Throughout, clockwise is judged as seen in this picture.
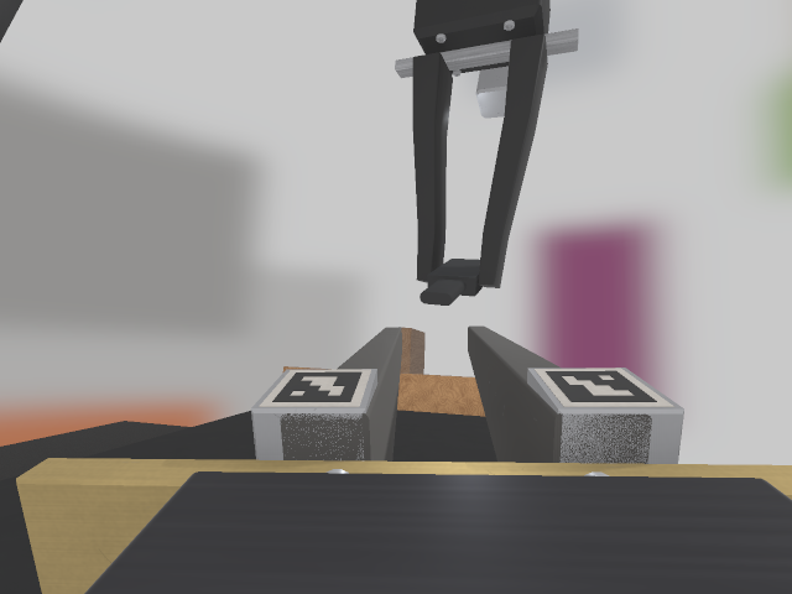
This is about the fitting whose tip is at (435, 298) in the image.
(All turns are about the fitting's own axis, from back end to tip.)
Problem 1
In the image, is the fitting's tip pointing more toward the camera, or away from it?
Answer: toward
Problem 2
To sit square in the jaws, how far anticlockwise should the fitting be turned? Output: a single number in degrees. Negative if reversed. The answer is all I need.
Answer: 0
